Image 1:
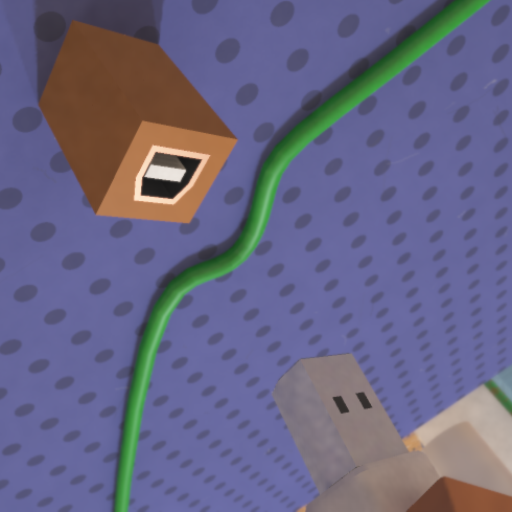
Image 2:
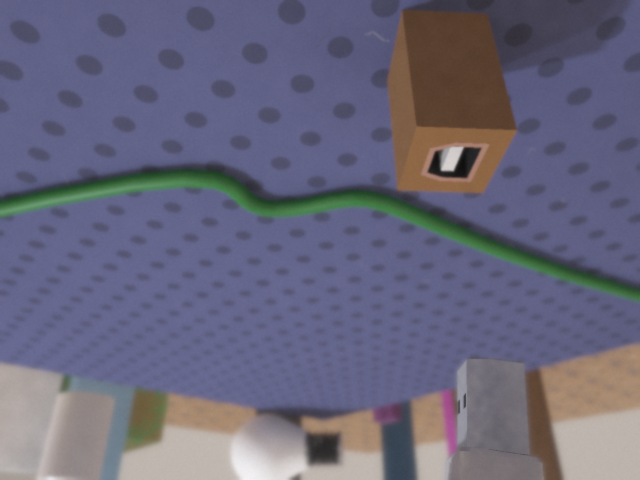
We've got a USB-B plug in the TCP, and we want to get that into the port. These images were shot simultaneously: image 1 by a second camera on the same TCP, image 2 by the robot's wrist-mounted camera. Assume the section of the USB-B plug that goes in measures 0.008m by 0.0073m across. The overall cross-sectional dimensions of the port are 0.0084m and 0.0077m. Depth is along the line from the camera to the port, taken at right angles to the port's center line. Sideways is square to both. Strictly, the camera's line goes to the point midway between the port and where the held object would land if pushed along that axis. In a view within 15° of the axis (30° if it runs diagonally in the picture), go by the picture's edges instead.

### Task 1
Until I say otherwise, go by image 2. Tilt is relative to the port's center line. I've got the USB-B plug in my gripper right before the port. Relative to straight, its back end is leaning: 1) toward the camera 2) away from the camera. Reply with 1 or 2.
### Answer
1
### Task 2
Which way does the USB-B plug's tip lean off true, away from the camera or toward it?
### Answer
Away
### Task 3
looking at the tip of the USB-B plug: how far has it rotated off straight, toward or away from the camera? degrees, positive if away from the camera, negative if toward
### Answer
+3°
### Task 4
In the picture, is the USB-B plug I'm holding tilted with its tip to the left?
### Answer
No
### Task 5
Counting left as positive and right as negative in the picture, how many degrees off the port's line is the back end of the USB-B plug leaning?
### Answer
8°
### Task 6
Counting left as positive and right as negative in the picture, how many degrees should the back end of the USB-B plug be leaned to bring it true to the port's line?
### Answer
-8°
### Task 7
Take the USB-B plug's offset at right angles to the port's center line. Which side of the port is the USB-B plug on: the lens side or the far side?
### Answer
the far side
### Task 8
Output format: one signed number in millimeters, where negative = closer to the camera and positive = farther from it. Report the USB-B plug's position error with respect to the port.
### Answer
0.6
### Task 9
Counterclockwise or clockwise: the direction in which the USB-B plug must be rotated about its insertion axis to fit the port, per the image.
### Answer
clockwise
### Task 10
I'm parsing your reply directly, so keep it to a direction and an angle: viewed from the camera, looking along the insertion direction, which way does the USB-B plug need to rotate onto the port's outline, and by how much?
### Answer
clockwise 3°
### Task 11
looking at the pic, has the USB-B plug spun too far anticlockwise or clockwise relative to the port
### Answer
anticlockwise
